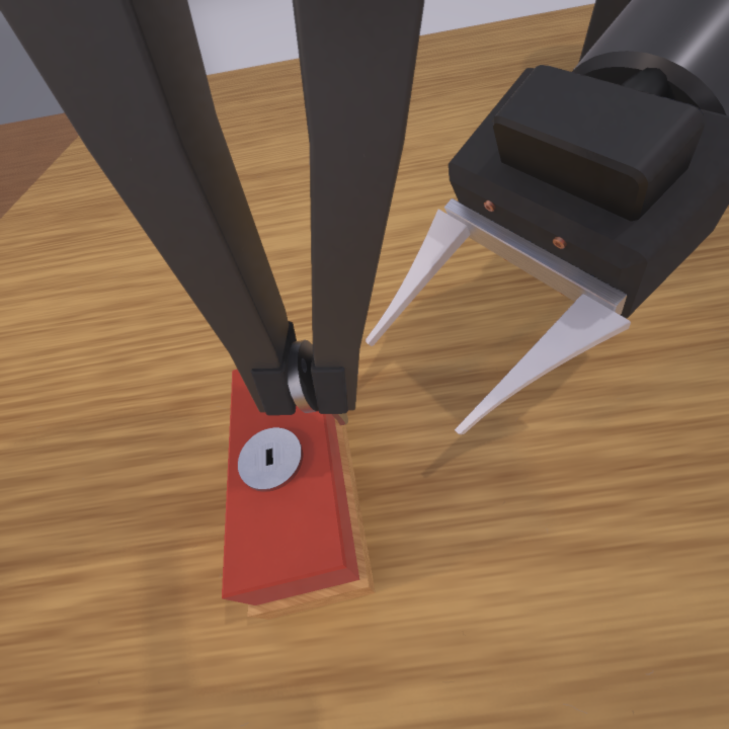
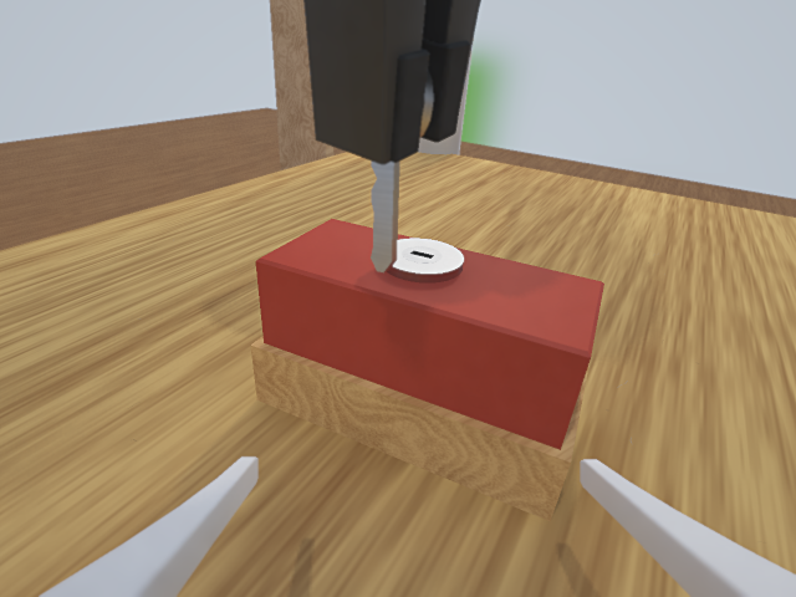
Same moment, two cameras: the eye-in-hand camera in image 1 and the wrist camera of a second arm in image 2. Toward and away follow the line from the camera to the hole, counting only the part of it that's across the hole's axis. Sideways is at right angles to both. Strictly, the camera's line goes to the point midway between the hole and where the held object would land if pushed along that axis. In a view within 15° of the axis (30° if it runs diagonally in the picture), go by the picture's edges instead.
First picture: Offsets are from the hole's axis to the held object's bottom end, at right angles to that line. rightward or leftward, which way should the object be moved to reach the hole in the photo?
leftward
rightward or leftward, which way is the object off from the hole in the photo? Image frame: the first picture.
rightward
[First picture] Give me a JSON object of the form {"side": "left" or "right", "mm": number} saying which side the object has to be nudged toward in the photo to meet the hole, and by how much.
{"side": "left", "mm": 31.8}
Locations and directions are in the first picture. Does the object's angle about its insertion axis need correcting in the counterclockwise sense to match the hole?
Yes.
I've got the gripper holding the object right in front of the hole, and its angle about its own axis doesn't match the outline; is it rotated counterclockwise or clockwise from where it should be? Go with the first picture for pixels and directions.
It's rotated 9° clockwise from where it should be.
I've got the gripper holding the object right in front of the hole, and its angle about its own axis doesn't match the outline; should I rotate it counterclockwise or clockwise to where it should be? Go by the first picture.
Rotate it 9° counterclockwise.
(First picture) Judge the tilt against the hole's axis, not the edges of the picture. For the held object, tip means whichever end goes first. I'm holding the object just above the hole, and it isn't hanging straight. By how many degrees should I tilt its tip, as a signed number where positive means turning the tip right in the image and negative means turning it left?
-10°
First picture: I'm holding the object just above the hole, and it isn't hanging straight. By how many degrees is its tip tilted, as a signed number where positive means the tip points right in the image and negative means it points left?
10°
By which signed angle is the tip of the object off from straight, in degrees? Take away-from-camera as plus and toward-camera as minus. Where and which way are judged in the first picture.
+2°
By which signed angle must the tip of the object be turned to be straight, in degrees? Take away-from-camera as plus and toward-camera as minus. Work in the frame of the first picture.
-2°
